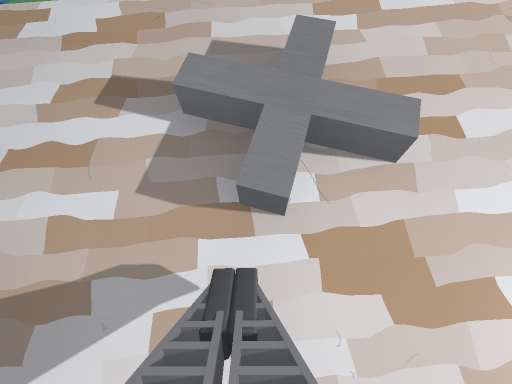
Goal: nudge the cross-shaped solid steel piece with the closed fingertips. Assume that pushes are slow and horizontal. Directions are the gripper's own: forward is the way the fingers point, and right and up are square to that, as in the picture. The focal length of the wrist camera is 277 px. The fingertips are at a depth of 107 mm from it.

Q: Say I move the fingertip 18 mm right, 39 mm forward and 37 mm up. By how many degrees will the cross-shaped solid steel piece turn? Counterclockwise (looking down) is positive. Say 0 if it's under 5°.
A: 0

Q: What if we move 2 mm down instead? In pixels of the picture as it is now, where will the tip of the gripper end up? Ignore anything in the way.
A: (236, 284)
